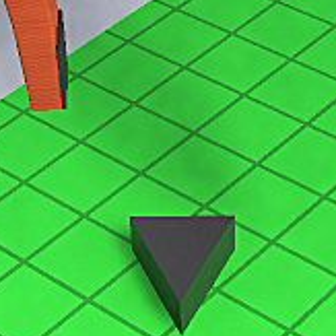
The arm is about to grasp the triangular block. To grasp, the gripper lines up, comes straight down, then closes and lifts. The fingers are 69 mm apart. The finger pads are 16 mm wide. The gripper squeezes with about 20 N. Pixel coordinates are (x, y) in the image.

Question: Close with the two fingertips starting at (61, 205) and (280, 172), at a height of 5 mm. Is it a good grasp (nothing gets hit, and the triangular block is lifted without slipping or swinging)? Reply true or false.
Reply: false
